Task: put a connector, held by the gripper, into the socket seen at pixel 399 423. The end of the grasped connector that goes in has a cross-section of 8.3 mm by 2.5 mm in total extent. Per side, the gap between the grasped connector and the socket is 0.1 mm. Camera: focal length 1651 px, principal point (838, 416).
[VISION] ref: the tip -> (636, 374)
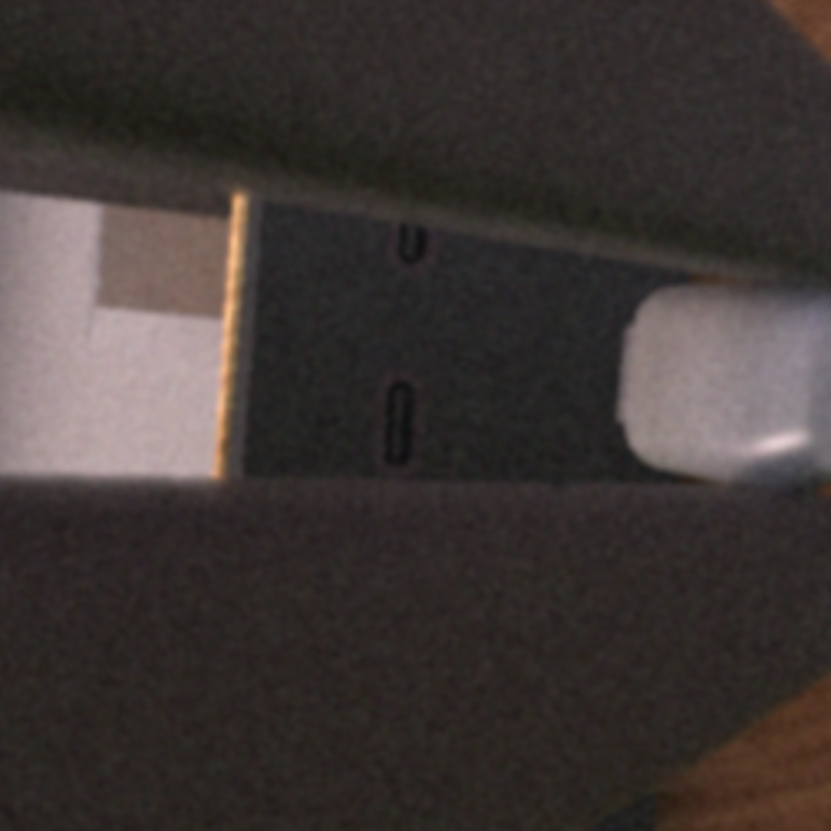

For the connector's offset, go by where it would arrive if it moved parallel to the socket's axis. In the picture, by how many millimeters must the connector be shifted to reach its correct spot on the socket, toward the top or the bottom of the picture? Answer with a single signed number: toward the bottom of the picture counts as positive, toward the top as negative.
+3.1 mm
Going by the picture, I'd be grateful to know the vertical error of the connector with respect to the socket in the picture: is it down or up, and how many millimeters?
Up, 3.1 mm
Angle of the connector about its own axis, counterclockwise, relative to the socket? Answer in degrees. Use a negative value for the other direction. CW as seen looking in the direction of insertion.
0.0
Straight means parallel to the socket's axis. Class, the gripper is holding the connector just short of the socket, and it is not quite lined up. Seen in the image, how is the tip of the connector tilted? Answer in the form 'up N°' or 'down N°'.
up 4.0°
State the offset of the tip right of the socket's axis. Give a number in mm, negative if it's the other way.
6.4
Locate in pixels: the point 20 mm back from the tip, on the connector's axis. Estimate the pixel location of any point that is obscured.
(751, 384)
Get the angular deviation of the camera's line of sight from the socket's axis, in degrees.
12.2
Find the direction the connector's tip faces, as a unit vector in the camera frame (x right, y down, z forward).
[-0.46, -0.05, 0.88]
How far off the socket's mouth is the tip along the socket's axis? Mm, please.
Unclear from nearly end-on: about 39 to 57 mm. A side view would help.
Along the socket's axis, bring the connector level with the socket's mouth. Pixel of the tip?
(464, 392)
